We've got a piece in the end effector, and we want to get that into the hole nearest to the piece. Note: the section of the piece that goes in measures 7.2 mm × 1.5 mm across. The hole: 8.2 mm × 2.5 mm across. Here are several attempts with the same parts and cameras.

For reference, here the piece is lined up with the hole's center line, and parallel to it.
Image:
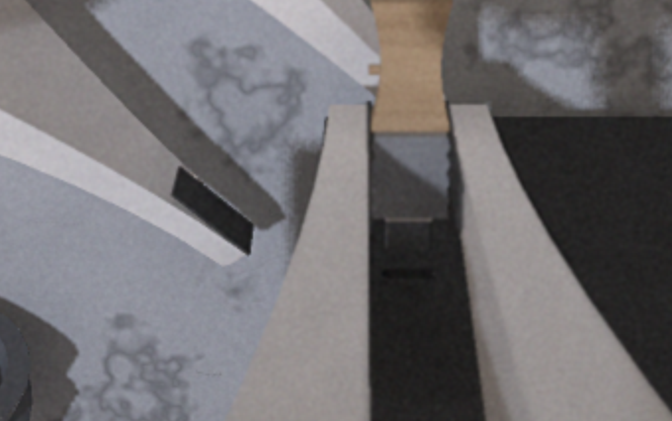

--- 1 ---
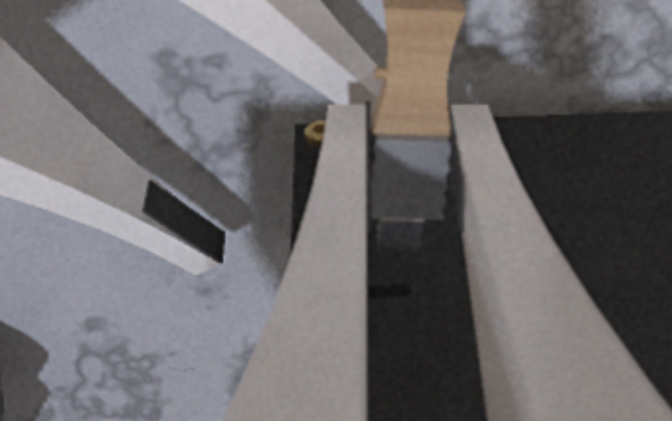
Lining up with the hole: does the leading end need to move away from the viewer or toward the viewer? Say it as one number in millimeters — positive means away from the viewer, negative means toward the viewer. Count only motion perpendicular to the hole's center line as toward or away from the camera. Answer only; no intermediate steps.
-0.4
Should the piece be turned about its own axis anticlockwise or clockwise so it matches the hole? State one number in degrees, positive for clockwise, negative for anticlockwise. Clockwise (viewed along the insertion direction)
-1
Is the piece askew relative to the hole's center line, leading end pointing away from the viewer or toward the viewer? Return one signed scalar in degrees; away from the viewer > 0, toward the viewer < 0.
0

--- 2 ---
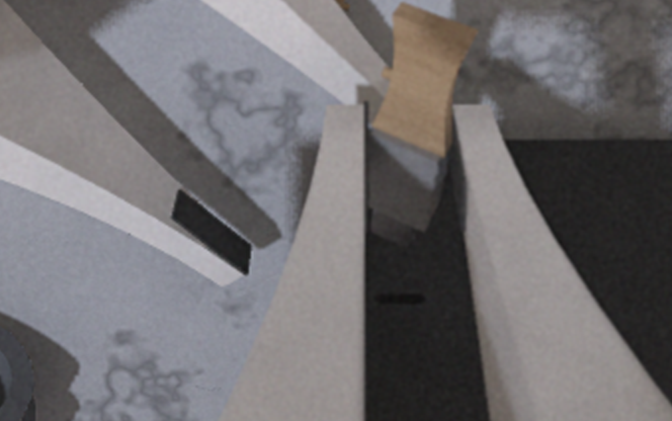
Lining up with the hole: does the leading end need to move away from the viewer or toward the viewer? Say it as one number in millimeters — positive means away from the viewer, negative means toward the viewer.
-0.4
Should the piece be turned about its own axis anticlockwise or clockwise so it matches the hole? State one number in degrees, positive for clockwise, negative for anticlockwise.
-23
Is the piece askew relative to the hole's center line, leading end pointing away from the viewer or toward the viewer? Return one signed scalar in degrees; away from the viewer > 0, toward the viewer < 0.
11

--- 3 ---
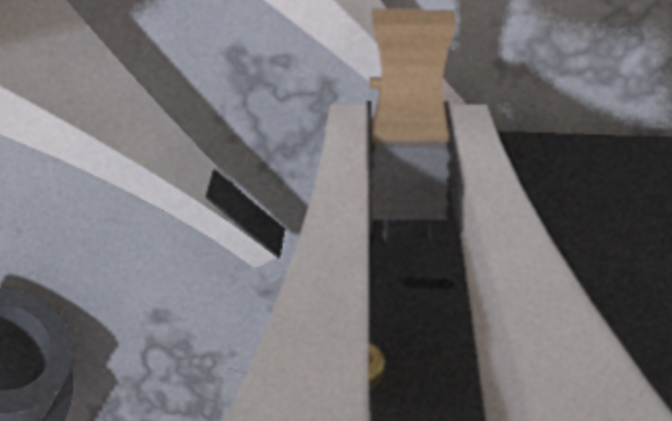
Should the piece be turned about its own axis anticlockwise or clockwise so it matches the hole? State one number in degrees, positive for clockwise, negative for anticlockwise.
4
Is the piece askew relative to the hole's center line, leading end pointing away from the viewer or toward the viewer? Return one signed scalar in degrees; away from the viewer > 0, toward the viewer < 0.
10

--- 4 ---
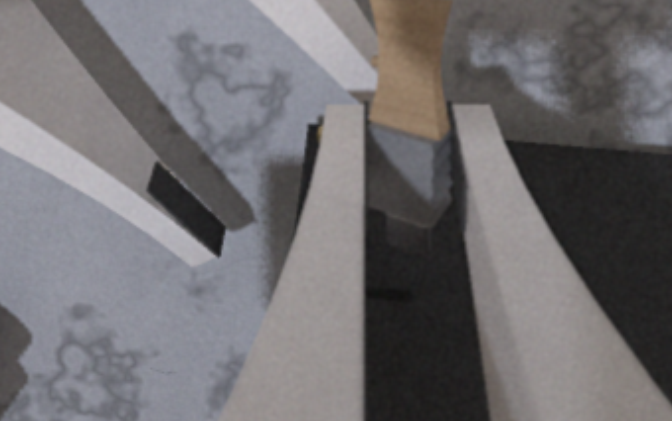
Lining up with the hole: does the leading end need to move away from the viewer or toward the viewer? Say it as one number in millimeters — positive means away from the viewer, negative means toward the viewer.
-3.1
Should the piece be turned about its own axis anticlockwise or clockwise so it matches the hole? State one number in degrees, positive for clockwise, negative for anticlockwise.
-29

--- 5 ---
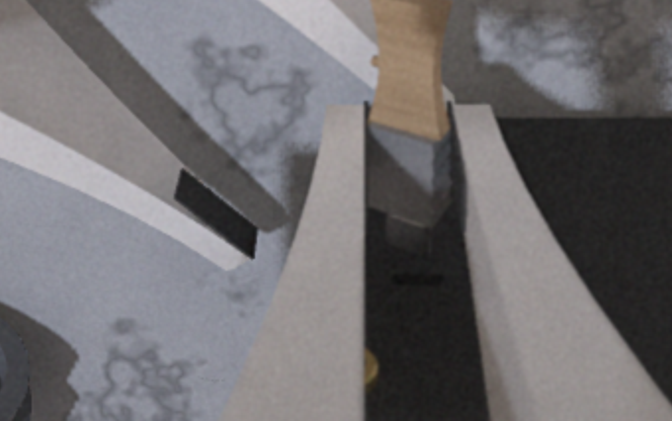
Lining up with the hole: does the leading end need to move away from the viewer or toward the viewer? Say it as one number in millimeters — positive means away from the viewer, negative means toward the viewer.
-3.2
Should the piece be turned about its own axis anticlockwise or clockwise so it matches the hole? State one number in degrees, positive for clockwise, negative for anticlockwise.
-28
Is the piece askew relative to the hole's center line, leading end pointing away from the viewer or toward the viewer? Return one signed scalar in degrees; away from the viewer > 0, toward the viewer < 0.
0

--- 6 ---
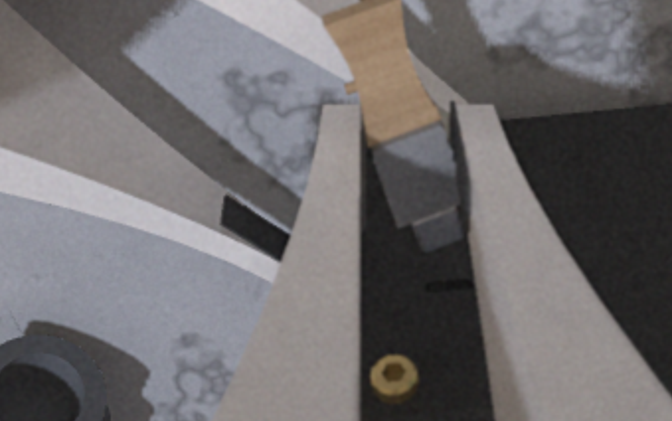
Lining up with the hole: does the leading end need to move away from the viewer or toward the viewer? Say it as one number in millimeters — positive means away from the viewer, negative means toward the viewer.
4.6
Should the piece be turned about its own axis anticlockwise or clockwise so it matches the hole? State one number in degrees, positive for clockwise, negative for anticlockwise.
8

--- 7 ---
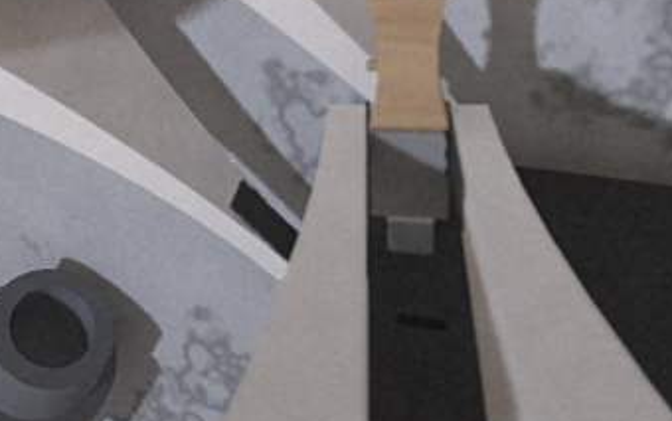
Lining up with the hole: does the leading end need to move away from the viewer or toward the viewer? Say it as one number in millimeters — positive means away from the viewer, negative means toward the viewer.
1.0
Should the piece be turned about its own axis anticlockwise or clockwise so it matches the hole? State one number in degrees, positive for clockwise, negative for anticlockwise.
5
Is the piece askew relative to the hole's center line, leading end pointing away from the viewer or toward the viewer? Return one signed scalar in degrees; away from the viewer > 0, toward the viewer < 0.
-3
